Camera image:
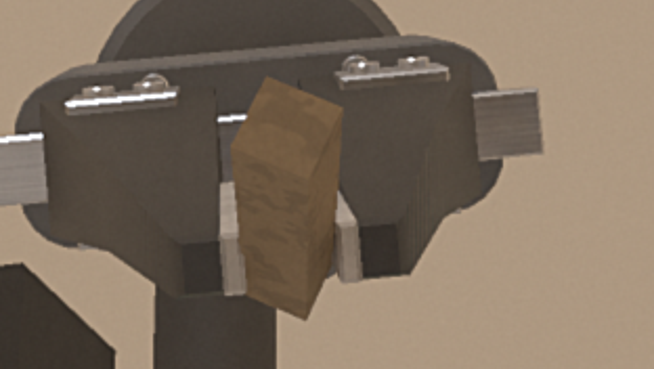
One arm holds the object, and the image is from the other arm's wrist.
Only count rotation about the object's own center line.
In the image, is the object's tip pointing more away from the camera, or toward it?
Toward
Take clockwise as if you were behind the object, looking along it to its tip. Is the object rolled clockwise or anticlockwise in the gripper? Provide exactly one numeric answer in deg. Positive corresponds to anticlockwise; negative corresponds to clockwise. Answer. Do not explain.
30.1
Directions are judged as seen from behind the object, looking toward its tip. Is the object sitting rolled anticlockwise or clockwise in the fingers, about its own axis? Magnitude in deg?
30.1 deg anticlockwise
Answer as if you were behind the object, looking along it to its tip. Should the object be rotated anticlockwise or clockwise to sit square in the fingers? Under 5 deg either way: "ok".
Clockwise
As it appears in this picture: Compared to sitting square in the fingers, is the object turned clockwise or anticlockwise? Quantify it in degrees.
30.1 deg clockwise
